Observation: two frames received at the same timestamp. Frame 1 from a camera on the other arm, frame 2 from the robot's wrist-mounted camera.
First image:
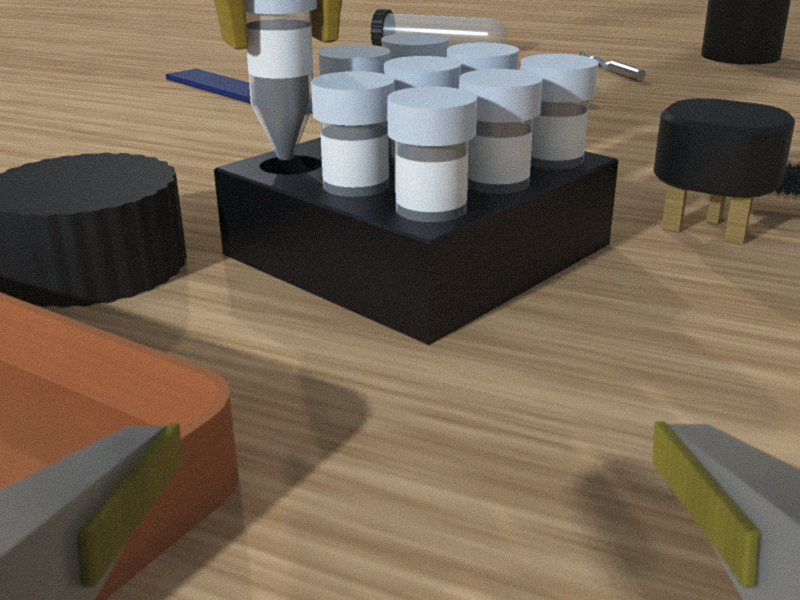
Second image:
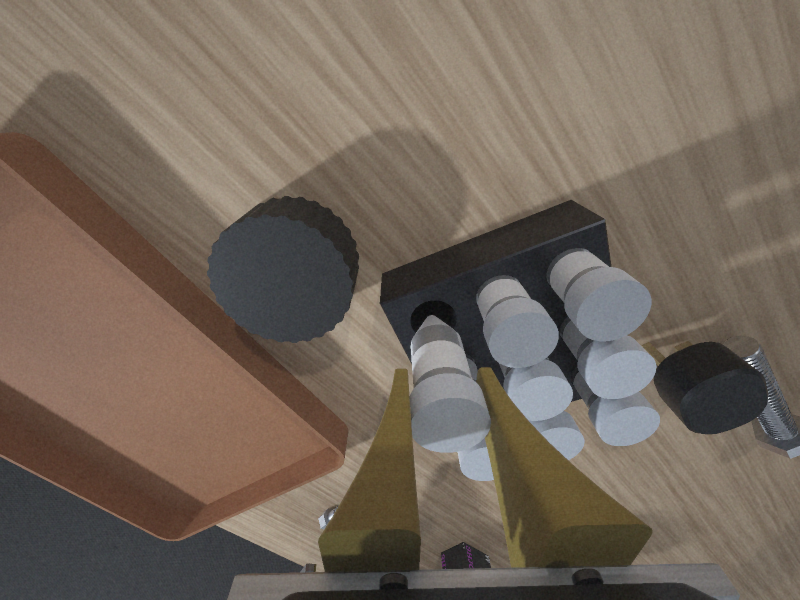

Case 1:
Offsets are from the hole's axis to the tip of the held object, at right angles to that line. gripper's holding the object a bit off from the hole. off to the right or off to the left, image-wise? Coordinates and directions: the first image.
to the left

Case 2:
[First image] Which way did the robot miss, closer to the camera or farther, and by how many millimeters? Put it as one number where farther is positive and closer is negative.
+1 mm

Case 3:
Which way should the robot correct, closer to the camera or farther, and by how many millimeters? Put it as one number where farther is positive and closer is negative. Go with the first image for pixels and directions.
-1 mm
